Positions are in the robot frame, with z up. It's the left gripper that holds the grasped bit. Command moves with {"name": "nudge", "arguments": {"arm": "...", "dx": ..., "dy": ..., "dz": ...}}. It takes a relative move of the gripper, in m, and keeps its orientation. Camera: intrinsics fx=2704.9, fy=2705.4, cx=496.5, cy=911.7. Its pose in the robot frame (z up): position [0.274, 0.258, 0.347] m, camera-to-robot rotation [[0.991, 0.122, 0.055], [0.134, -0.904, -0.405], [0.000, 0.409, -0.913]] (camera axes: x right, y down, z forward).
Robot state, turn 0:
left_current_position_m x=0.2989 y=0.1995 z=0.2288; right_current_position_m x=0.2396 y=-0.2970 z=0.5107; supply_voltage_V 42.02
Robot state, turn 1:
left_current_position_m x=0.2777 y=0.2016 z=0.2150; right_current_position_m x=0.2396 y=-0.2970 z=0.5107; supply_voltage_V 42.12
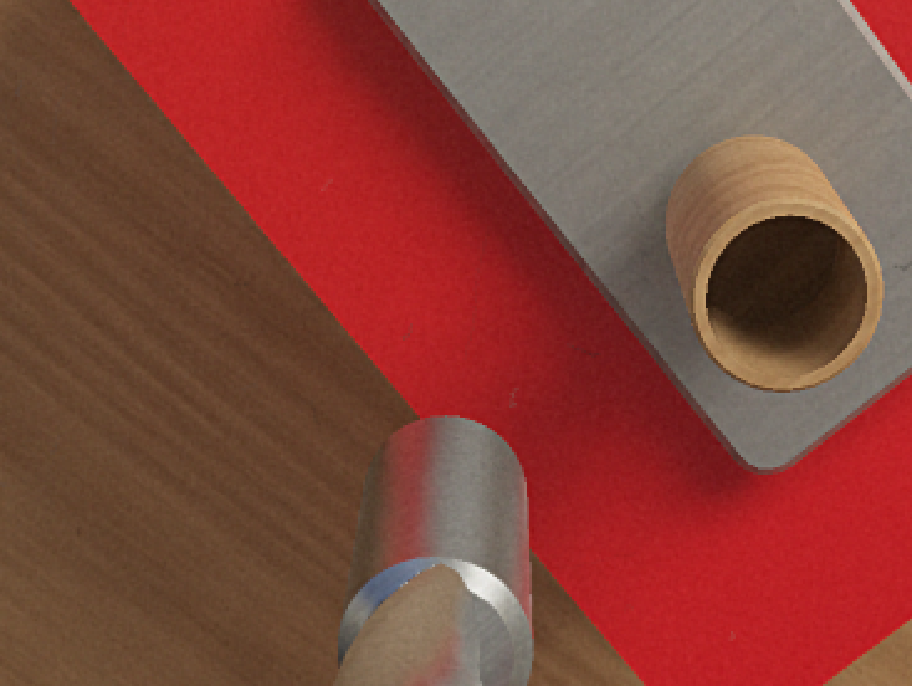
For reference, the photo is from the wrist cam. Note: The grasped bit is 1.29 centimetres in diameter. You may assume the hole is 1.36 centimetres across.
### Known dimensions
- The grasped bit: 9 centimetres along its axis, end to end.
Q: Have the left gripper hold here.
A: {"name": "nudge", "arguments": {"arm": "left", "dx": 0.0000, "dy": 0.0000, "dz": 0.0000}}
